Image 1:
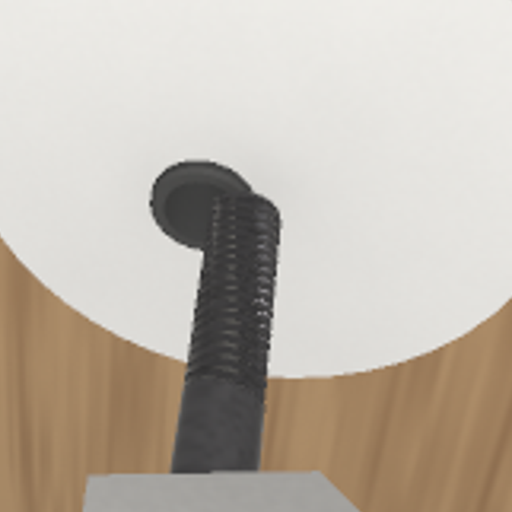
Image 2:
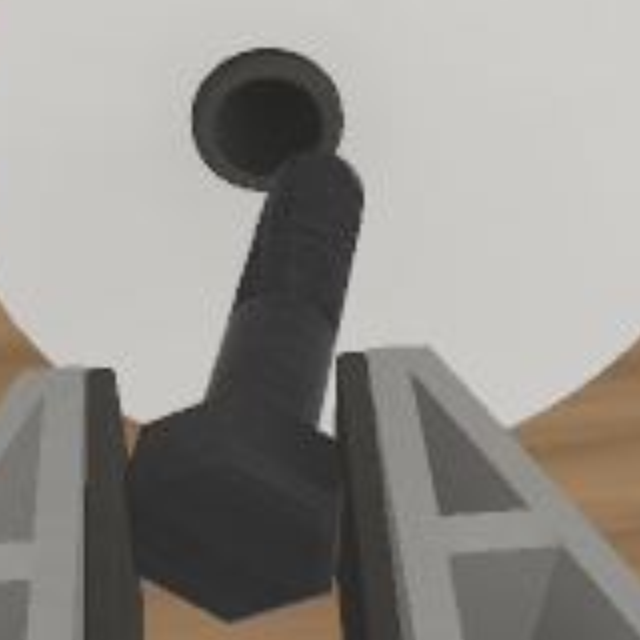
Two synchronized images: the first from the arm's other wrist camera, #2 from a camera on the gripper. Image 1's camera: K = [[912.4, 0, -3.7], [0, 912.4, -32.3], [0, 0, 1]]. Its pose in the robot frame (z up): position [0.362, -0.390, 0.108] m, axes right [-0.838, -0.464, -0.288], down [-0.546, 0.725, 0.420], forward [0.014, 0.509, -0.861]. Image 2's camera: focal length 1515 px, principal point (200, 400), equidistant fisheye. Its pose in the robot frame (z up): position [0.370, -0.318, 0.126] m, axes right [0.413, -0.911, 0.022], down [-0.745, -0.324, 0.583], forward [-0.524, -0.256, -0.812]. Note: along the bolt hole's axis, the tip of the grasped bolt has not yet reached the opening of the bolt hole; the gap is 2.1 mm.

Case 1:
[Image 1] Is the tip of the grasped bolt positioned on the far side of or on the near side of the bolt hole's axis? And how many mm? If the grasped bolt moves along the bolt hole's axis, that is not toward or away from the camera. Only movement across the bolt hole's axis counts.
2.7 mm to the near side

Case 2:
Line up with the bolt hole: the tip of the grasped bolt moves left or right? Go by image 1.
Left

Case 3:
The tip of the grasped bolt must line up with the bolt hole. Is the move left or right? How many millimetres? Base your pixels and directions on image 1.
3.7 mm left

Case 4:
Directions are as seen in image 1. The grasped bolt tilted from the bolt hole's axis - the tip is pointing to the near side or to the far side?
Near side

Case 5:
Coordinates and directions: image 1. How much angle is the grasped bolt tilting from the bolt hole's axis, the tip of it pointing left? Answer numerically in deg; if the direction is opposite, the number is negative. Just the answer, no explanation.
-1.3
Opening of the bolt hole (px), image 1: (201, 212)
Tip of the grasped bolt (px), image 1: (245, 211)
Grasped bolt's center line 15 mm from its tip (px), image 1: (226, 372)
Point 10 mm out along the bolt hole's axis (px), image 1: (190, 293)
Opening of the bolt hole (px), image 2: (268, 127)
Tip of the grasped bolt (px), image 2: (317, 191)
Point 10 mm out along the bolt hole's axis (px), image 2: (279, 203)
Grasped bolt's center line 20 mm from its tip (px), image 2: (272, 370)
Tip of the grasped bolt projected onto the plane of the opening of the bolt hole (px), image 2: (315, 176)
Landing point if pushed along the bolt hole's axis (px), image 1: (247, 196)

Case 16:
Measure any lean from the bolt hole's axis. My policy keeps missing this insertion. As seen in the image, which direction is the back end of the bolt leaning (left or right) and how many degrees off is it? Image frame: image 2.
Left, 11.5 degrees

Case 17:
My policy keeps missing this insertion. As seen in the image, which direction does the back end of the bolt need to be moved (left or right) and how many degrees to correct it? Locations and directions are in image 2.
Right, 11.5 degrees
